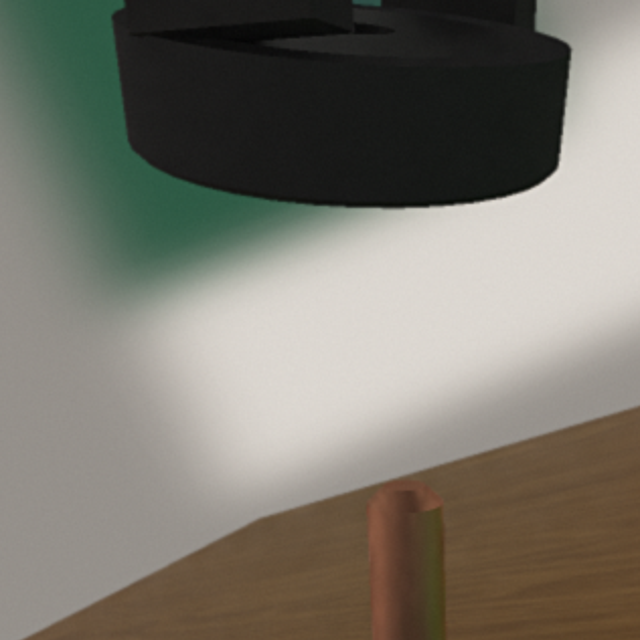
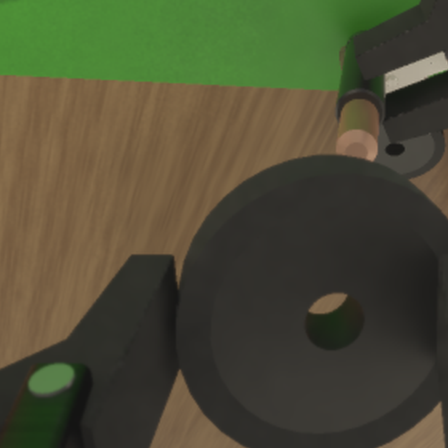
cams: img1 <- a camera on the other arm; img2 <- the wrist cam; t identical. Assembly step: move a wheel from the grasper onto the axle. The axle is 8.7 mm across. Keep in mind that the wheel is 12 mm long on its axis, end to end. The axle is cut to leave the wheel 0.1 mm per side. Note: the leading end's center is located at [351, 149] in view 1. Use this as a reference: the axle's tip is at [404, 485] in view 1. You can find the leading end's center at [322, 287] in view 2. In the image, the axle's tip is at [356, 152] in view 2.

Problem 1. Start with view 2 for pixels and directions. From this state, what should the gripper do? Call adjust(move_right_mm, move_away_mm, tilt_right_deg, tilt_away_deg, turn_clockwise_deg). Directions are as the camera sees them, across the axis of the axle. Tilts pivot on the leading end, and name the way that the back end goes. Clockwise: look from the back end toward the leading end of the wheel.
adjust(3.4, -7.8, -12, 12, 0)
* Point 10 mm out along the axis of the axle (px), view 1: [401, 398]
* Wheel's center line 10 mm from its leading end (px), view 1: [351, 49]
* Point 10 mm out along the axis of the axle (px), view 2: [354, 174]
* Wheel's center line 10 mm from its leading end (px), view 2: [332, 315]
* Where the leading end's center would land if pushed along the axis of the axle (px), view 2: [336, 184]
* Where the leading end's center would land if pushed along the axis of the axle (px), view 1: [365, 470]
